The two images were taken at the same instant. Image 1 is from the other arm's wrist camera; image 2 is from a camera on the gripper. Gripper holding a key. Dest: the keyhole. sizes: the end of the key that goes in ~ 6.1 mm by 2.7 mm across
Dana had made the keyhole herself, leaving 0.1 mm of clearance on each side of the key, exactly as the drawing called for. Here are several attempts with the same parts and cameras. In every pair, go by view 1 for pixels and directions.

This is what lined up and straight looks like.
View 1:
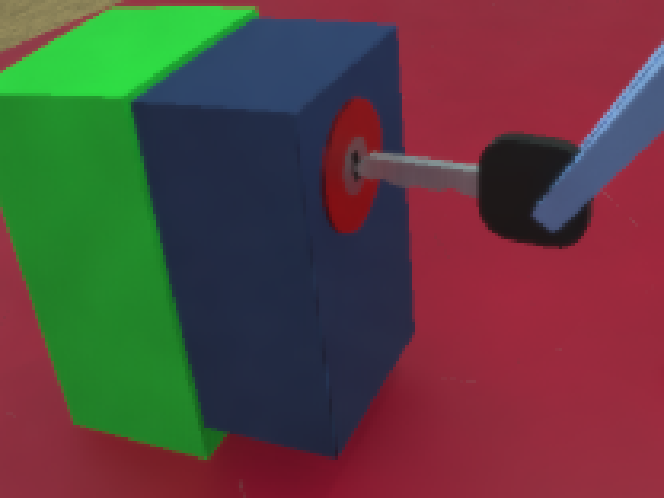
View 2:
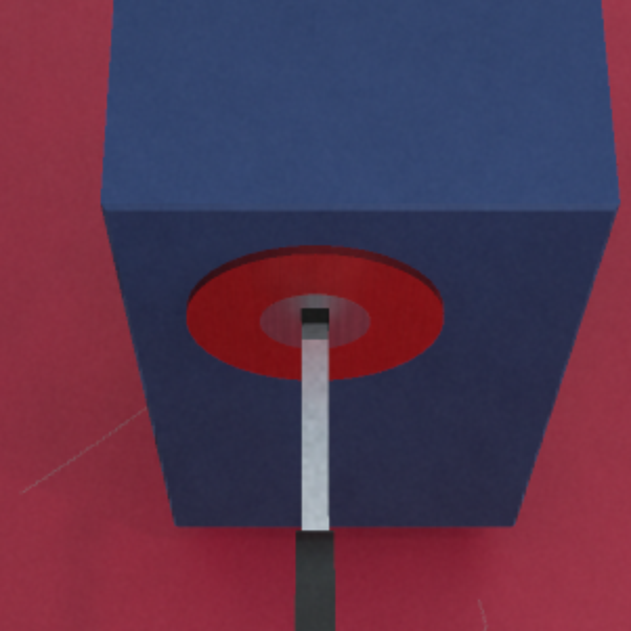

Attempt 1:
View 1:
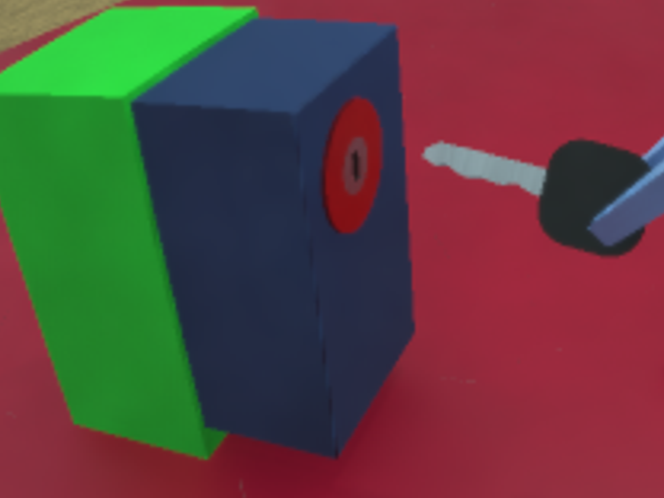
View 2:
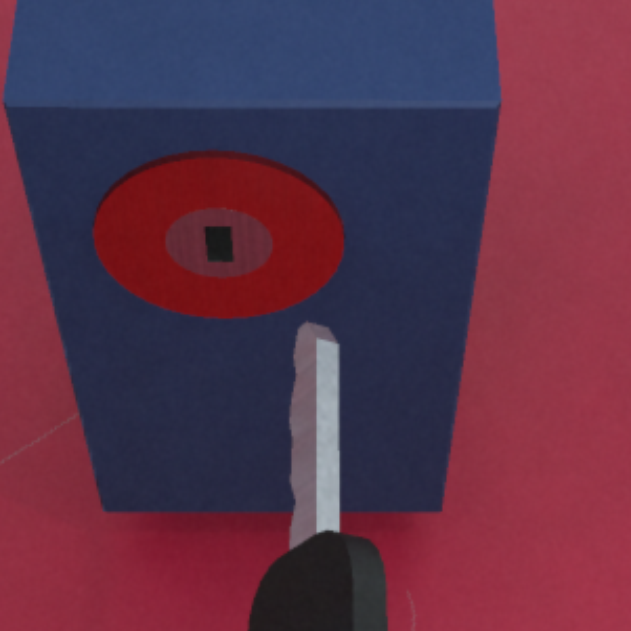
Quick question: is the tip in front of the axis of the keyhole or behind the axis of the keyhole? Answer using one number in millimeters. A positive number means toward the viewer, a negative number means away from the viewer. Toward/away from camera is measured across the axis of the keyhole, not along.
-9.7
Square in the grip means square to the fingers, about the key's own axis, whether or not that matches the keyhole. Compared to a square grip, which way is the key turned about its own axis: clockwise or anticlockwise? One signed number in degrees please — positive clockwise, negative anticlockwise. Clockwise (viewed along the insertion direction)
29
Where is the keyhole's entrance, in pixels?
(355, 166)
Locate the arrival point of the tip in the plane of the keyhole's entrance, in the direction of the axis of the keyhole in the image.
(375, 147)

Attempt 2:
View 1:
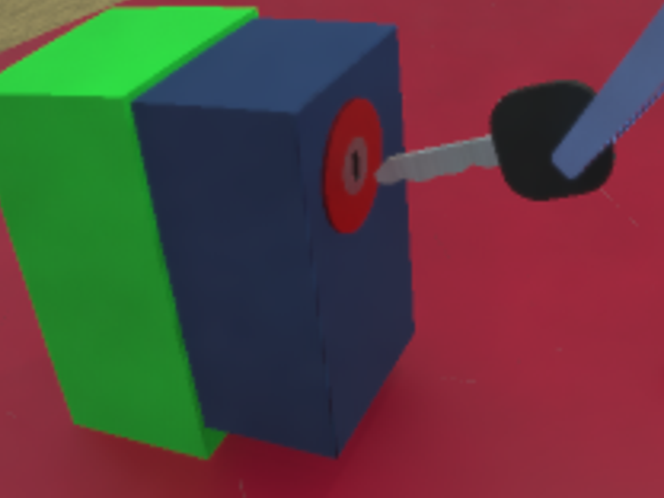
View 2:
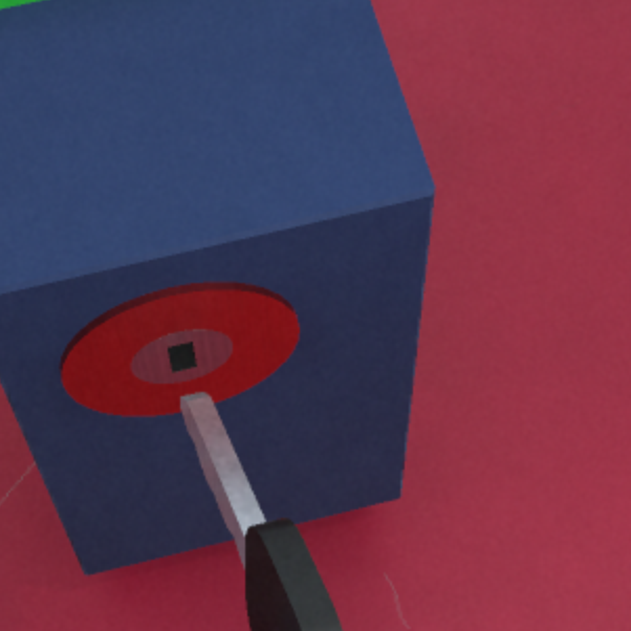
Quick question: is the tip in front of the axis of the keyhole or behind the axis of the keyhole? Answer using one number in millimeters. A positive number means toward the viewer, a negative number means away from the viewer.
-0.6
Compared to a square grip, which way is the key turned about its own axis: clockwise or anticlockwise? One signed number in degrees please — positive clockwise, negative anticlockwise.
2
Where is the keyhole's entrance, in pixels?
(355, 166)
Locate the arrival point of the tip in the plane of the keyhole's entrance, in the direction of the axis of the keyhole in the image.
(356, 173)

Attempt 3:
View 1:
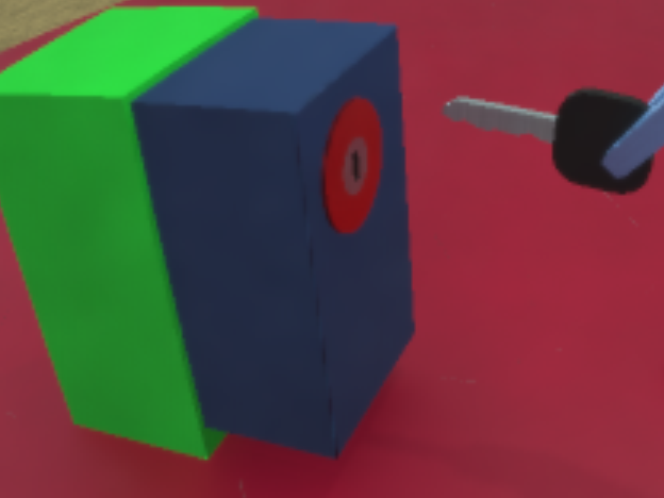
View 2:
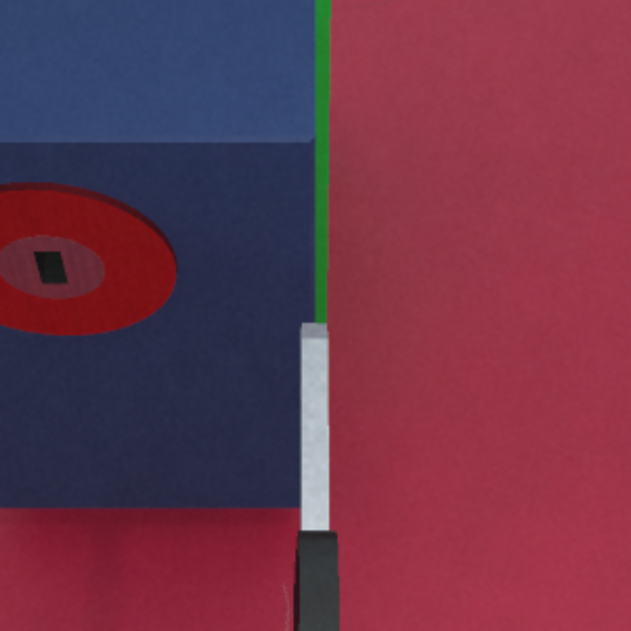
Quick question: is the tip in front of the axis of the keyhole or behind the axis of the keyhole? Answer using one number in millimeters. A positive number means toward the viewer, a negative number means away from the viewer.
-25.8
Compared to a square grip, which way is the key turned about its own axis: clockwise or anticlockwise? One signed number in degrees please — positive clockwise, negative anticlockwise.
2
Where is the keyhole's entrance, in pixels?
(355, 166)
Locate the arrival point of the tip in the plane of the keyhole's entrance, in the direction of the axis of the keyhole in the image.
(407, 104)

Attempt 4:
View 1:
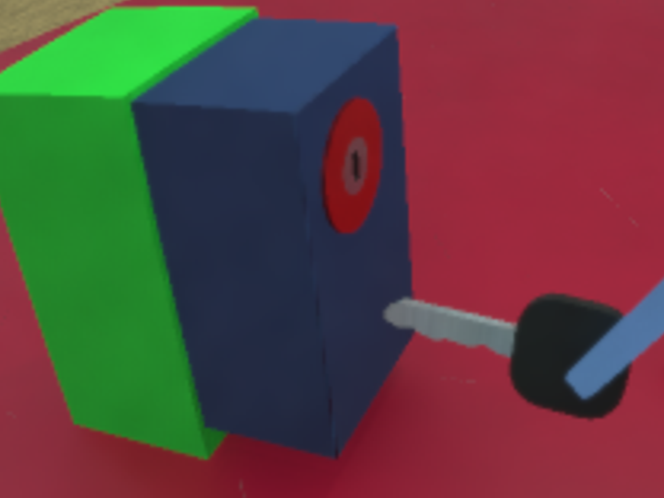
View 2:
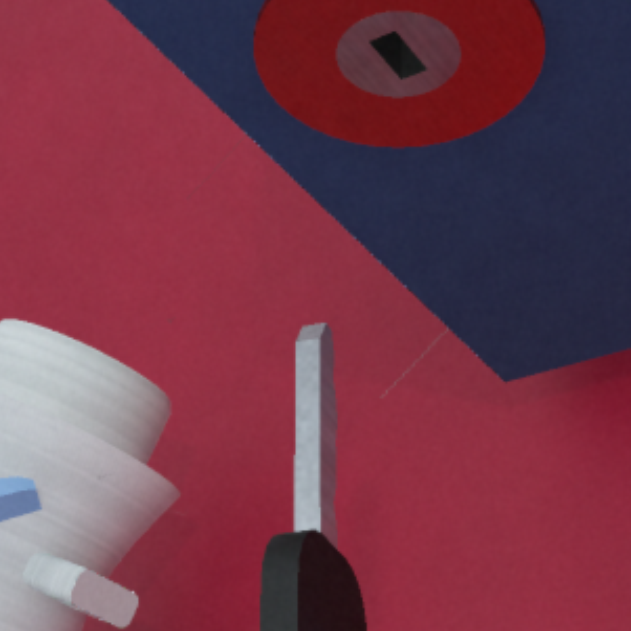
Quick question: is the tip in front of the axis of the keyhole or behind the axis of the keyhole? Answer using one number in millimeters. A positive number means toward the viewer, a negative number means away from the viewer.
7.2
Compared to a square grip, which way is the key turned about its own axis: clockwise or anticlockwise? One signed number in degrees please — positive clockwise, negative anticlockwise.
-19
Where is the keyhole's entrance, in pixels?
(355, 166)
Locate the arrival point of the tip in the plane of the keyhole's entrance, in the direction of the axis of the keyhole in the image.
(320, 299)
